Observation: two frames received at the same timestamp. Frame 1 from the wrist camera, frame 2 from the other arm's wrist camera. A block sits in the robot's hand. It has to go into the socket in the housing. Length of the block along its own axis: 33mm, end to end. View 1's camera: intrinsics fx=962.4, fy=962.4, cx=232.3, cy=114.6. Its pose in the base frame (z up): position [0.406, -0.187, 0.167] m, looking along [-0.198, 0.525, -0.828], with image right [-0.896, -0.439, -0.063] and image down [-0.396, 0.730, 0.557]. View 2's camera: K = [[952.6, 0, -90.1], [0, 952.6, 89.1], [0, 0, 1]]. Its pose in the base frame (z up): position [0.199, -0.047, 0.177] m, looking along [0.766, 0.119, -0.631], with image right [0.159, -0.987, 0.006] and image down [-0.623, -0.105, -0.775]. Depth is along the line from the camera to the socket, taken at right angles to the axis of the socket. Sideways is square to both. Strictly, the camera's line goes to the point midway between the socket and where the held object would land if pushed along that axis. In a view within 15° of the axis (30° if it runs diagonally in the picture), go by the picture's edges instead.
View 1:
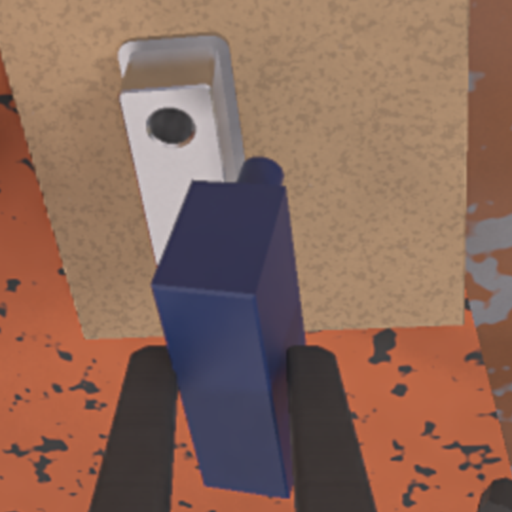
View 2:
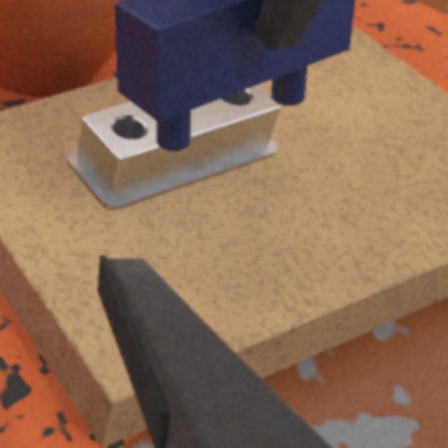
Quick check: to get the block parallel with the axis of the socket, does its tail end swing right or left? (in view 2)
Right
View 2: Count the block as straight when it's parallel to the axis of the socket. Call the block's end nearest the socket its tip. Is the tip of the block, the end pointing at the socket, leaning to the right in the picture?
Yes
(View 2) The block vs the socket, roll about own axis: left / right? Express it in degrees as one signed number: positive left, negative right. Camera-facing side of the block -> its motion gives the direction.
0
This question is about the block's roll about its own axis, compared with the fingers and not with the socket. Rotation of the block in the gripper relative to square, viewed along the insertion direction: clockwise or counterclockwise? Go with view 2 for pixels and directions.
Counterclockwise
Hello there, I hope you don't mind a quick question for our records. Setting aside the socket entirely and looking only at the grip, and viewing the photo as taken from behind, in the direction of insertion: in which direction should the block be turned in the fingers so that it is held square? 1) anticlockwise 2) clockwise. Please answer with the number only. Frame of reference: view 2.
2
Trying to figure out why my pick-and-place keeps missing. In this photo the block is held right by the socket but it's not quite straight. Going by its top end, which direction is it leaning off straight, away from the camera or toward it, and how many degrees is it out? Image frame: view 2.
Away from the camera, 4°
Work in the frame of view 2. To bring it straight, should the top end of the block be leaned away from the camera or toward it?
Lean it 4 degrees toward the camera.
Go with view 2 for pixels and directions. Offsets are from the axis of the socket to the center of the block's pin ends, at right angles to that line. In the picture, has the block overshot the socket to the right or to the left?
It has overshot to the right.
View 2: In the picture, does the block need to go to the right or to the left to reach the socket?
It needs to go to the left.
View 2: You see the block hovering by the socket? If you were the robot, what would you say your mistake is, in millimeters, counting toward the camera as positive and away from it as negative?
+12.1 mm
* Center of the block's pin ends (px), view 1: (273,236)
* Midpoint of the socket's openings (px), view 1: (183,196)
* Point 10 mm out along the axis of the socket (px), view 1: (177,234)
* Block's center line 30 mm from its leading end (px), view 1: (230,385)
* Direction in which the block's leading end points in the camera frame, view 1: [0.23, -0.62, 0.75]
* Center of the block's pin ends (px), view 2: (231,120)
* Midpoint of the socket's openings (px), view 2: (183,110)
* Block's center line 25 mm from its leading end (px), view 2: (236,16)
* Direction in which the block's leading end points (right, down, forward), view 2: [0.14, 0.85, 0.51]
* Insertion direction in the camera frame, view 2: [-0.01, 0.78, 0.63]
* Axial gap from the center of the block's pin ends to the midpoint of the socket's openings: 10.0 mm
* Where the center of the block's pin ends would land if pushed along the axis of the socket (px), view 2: (221,155)
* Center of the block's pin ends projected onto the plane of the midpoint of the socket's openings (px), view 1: (274,198)
